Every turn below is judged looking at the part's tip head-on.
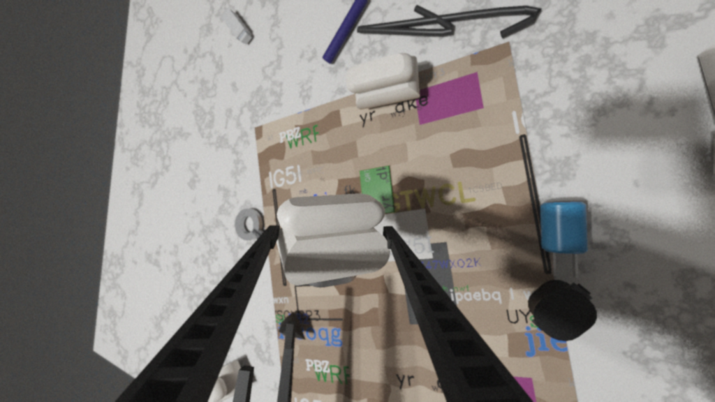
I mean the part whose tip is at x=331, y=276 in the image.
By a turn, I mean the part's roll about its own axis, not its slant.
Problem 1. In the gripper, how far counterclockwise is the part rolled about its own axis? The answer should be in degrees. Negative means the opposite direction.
-17
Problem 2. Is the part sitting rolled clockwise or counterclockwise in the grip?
clockwise
